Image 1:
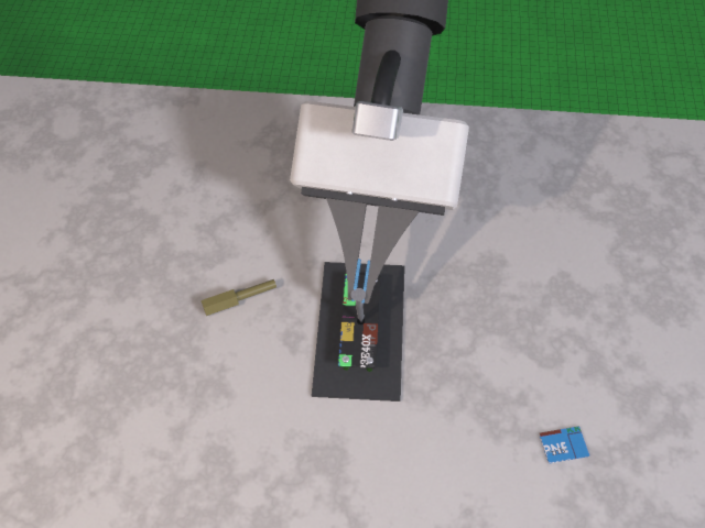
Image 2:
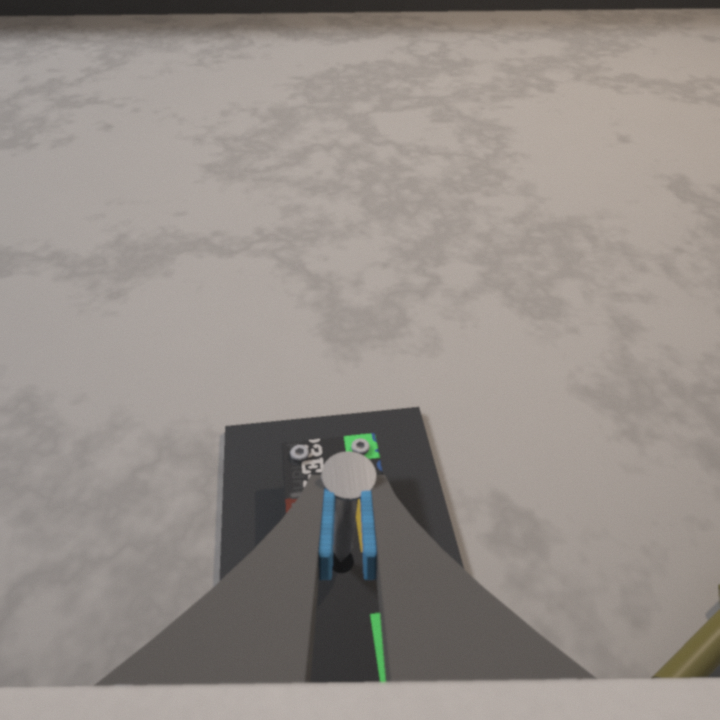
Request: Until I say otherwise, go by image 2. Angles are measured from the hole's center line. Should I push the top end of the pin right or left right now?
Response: Left
